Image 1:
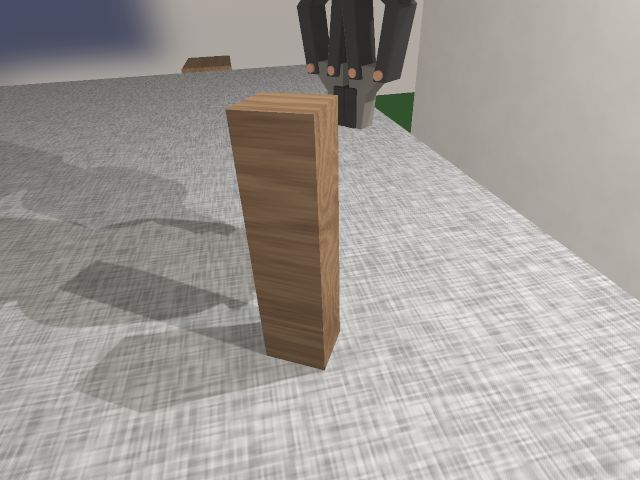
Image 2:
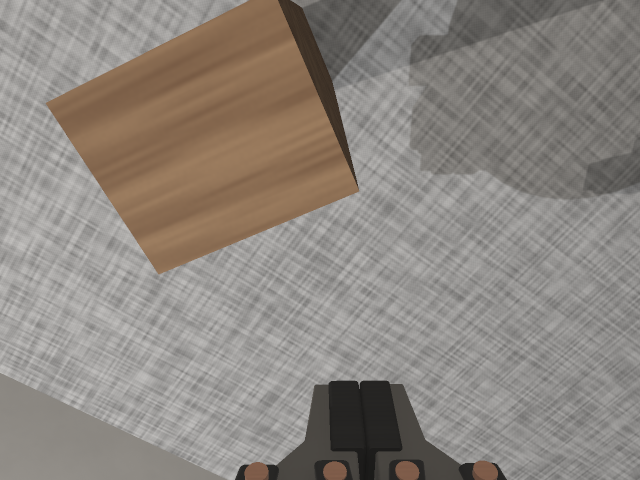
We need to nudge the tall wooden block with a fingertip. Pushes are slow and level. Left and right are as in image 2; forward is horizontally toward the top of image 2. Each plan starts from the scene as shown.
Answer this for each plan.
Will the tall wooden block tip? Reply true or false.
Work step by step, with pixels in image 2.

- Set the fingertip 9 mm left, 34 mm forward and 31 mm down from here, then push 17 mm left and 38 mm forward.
Center of mass: [259, 86]
Path: [323, 228] to [255, 87]
The push is 69 mm up, and the edge of the base is 14 mm past the center of mass.
Tipping takes table friction over about 0.2, and most tables have more.
Answer: true

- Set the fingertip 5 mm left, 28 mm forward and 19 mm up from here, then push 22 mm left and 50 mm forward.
Center of mass: [259, 86]
Path: [342, 358] to [201, 87]
The push is 118 mm up, and the edge of the base is 14 mm past the center of mass.
Tipping takes table friction over about 0.1, and most tables have more.
Answer: true
